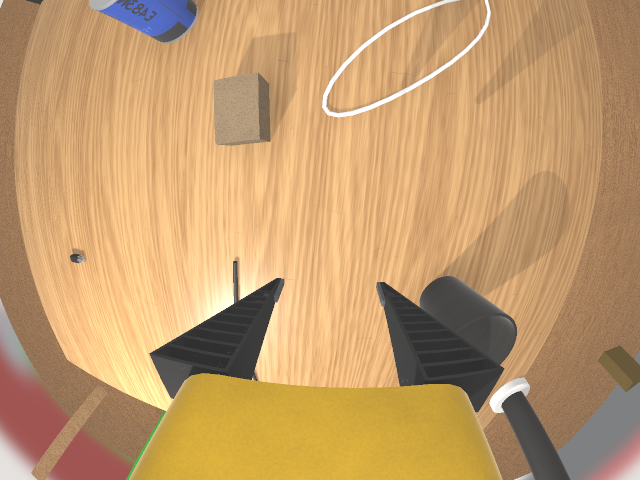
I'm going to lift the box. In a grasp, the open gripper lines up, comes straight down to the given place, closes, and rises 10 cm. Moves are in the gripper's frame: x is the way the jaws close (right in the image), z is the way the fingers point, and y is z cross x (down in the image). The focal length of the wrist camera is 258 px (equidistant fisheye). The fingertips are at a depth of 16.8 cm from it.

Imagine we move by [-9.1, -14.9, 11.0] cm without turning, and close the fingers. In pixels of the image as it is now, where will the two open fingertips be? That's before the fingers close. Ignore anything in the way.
[220, 97] and [275, 92]

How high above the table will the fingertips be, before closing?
0.5 cm

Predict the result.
It's held firmly, and lifts cleanly.

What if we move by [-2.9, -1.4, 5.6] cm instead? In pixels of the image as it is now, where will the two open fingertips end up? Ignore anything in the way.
[262, 234] and [333, 236]

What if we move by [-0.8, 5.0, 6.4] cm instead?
[289, 296] and [352, 299]

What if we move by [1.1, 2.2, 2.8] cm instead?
[304, 290] and [381, 293]

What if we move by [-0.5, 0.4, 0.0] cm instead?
[277, 285] and [367, 289]
